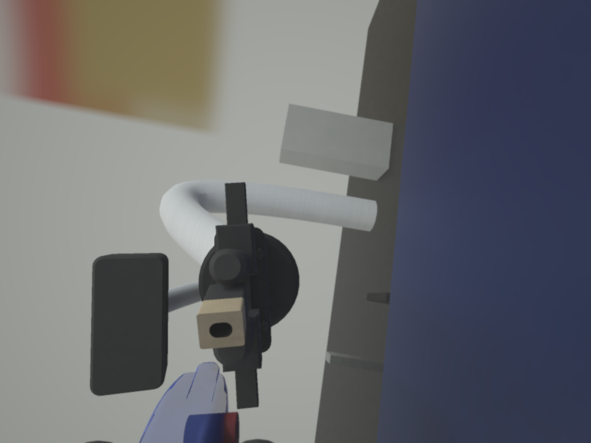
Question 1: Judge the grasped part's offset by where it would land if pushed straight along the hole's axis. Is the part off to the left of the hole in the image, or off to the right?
It's off to the left.
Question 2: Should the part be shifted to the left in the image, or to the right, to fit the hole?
It should be shifted to the right.
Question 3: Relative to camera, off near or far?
Far
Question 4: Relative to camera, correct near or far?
Near
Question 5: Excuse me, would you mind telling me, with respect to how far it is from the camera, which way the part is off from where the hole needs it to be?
Too far from the camera
